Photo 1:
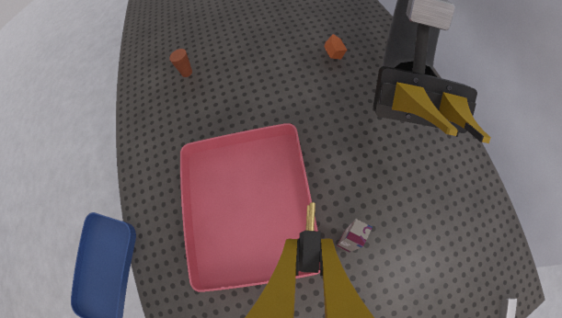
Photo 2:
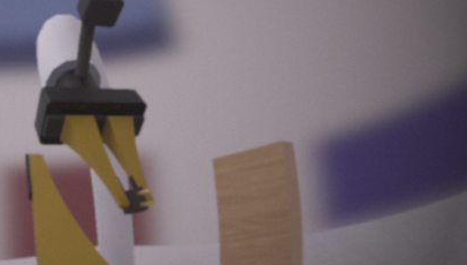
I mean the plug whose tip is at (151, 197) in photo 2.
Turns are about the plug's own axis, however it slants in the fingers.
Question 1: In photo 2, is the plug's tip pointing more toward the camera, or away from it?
Toward
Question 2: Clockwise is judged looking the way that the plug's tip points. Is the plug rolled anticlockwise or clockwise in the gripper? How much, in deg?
Clockwise, 10.7°
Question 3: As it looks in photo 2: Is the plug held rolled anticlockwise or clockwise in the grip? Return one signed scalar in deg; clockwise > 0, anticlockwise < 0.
-10.7
